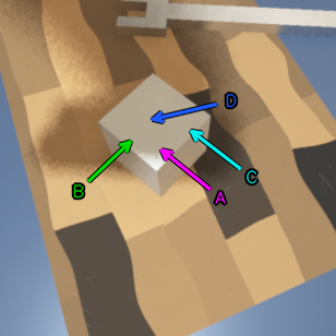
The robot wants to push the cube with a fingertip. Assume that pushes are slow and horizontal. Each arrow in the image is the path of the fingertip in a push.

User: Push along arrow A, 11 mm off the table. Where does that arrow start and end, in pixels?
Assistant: From (209, 188) to (162, 150)

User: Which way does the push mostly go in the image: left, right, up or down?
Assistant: left

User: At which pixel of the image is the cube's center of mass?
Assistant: (157, 137)

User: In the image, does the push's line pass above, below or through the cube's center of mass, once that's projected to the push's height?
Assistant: Through it

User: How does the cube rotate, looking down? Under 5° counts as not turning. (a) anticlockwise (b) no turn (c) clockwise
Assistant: b
